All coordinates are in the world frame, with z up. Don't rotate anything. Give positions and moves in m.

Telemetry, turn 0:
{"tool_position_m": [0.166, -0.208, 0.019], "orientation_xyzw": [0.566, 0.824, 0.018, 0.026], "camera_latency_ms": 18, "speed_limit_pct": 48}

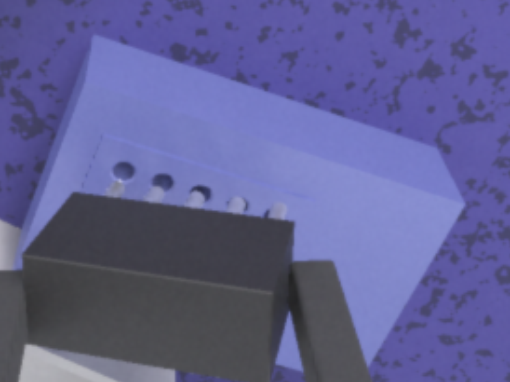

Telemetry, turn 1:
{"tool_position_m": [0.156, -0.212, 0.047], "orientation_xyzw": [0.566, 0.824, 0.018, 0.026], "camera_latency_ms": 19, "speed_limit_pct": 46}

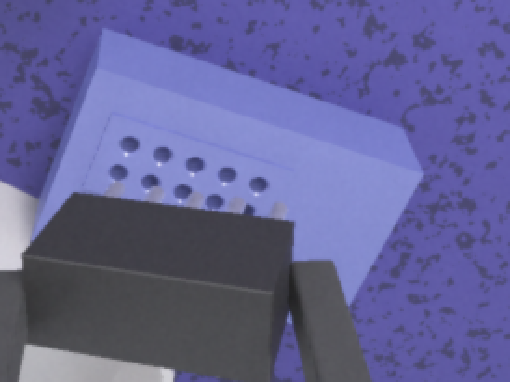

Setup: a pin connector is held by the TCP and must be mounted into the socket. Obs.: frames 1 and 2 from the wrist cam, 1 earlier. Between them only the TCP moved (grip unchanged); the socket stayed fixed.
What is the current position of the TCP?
[0.156, -0.212, 0.047]

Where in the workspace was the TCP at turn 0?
[0.166, -0.208, 0.019]
